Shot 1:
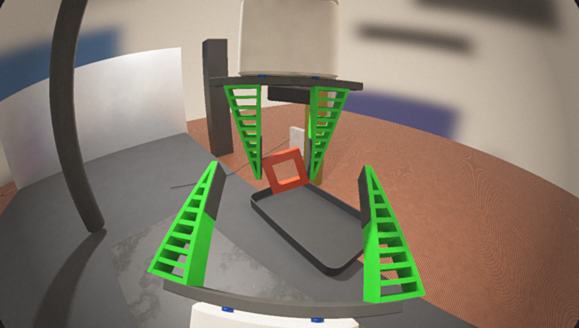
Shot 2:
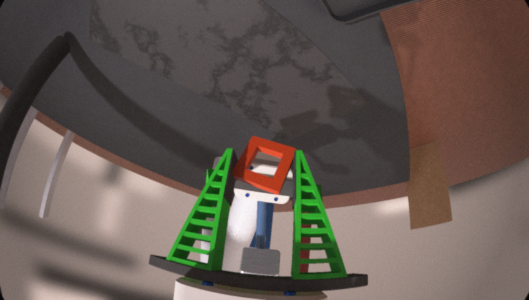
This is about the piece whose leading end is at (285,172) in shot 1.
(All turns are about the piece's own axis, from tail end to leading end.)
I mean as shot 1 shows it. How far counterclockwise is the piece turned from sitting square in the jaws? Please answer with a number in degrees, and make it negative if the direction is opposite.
19
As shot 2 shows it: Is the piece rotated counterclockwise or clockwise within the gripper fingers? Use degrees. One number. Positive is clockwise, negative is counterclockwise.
19
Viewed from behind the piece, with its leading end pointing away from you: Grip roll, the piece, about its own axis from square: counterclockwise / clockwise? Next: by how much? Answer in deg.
clockwise, 19°
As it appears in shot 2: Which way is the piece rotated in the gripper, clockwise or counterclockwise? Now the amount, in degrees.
clockwise, 19°
